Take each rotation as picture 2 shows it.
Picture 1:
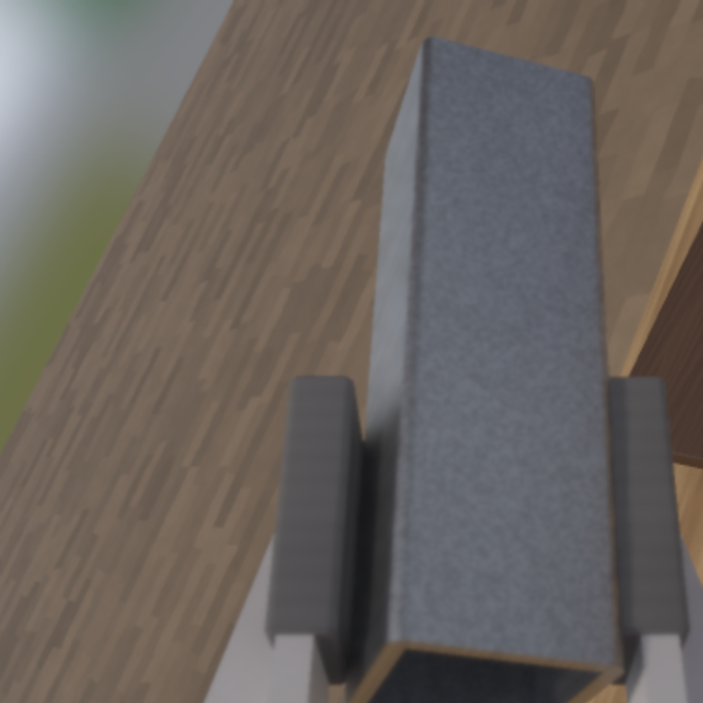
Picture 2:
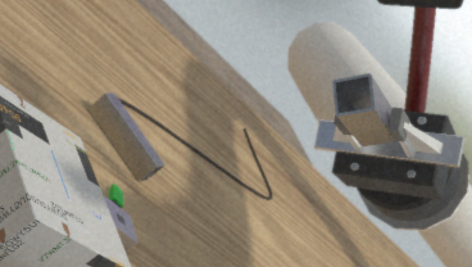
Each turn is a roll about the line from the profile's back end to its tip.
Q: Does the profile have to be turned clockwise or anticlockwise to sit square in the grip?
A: Clockwise
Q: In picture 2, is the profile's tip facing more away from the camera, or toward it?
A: Toward
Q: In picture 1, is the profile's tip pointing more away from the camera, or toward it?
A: Away
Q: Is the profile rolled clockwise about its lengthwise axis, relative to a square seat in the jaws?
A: No
